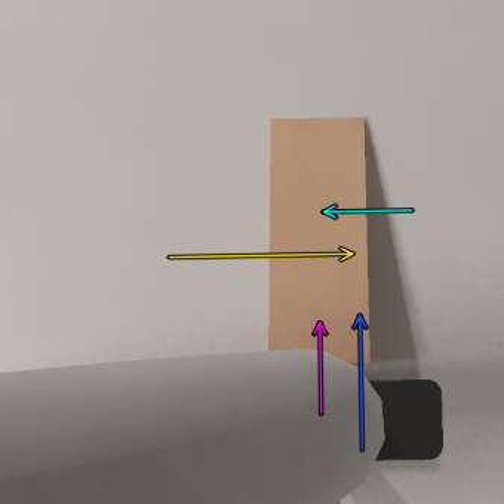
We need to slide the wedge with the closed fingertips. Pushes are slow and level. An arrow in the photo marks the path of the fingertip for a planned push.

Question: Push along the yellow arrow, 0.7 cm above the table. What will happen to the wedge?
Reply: It slides, and turns clockwise by about 40° (seen from above).
